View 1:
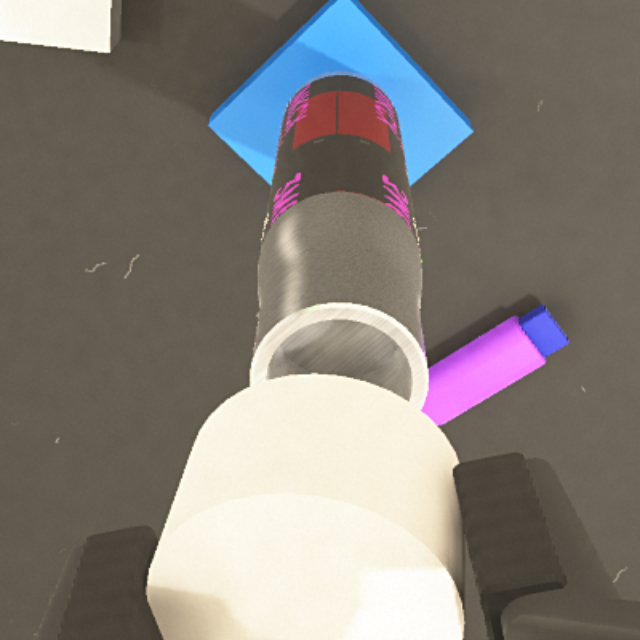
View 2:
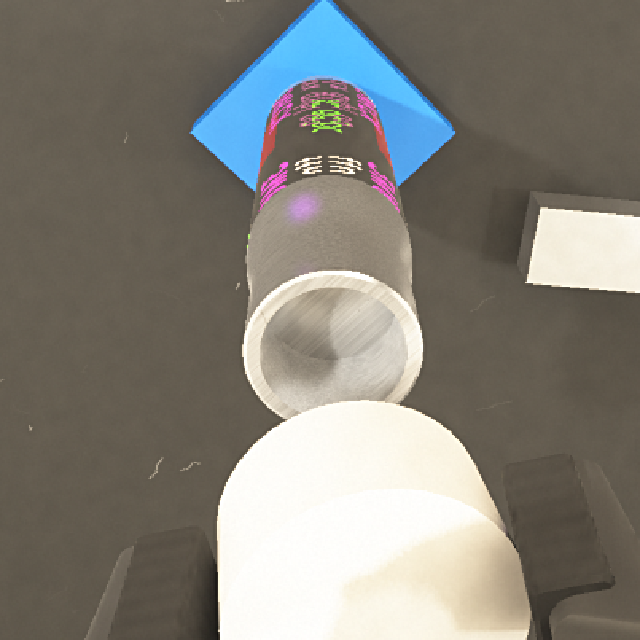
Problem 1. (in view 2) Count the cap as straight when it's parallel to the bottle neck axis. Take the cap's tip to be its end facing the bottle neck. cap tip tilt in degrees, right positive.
-6
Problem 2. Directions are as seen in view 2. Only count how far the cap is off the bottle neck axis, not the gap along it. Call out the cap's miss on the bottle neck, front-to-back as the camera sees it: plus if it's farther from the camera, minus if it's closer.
+6.0 mm
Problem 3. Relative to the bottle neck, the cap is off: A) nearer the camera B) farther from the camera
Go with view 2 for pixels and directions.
B
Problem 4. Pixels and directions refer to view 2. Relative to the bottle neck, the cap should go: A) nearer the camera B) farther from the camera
A
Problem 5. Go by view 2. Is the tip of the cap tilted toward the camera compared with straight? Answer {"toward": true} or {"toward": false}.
{"toward": false}
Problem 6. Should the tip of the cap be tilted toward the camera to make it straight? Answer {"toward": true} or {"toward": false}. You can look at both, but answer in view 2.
{"toward": true}
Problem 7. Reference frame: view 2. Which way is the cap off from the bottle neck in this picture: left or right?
right
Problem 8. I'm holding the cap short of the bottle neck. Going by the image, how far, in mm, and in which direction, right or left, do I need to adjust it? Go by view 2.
1.4 mm, left
